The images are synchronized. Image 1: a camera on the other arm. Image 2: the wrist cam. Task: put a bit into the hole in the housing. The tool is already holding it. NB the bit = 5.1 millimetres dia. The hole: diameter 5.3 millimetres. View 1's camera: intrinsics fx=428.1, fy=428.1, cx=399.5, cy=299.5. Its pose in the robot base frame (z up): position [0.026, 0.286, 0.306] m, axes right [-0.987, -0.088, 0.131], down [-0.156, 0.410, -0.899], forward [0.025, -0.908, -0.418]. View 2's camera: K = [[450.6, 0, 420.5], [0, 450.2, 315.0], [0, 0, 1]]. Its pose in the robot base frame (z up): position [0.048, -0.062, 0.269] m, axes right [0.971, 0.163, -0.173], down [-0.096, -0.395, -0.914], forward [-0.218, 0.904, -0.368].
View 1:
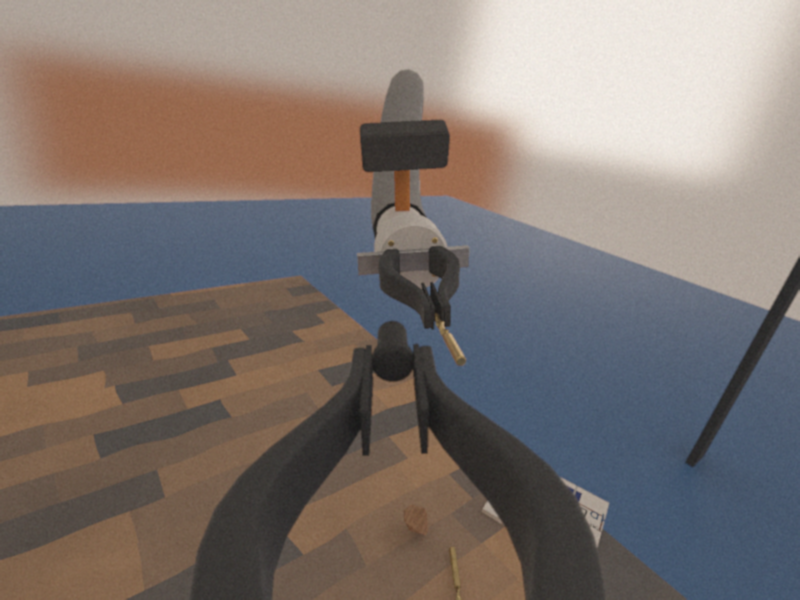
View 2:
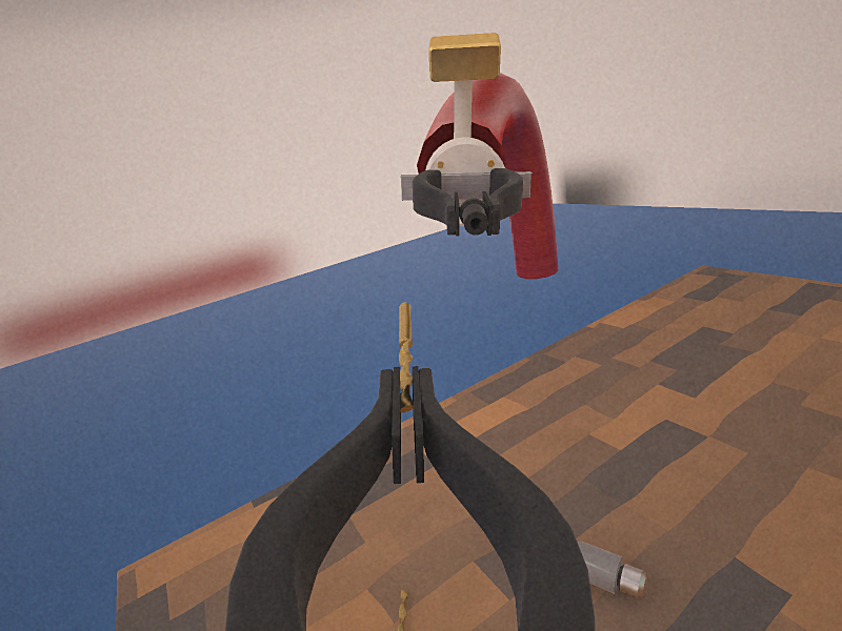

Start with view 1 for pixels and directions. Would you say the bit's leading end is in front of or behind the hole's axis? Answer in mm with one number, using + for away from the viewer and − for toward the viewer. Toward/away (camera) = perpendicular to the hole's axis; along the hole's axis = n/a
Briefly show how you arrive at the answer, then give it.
View 1: leading end at (461, 361), hole at (392, 333)
View 2: leading end at (405, 307), hole at (476, 223)
Let g be the gap along the axis, d the offset away from view 1's camera, and s the offset to the right in view 1
s ≈ 25.8 mm
In view 1 it looks -13.9 mm out along the axis: 0.44 g - 0.88 d + 0.16 s = -13.9
In view 2 it looks 26.2 mm out along the axis: 0.26 g + 0.87 d - 0.42 s = 26.2
Solving: g = 27.6 mm, d = 34.3 mm
Answer: 34.3
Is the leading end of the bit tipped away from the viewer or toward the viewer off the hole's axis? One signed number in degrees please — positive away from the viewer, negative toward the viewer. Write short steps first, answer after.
Leading end at (461, 361)
50 mm back along its center line: (440, 323)
If it were straight, that would be at (447, 317)
The difference has a component of 4.2 px away from the viewer
At about 1.58 px/mm, that's 4.2 / 1.58 = 2.7 mm
Its tail end leans asin(2.7 / 50) = 3° that way, so its leading end points toward the viewer
Answer: -3
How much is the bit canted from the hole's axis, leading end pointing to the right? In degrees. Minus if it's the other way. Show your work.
Leading end at (461, 361)
50 mm back along its center line: (440, 323)
If it were straight, that would be at (447, 317)
The difference has a component of 8.0 px to the left
At about 1.75 px/mm, that's 8.0 / 1.75 = 4.6 mm
Its tail end leans asin(4.6 / 50) = 5° that way, so its leading end points to the right
Answer: 5
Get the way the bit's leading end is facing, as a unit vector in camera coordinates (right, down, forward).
[0.11, 0.30, -0.95]
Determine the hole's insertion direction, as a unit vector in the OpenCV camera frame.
[0.03, 0.37, -0.93]
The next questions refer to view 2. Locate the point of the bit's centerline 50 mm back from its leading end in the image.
(406, 378)
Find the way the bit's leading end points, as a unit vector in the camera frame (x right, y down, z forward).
[-0.04, -0.50, 0.87]
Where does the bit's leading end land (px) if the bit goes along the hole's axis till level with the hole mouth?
(409, 283)
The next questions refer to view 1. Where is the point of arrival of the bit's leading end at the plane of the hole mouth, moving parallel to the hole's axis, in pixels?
(472, 395)
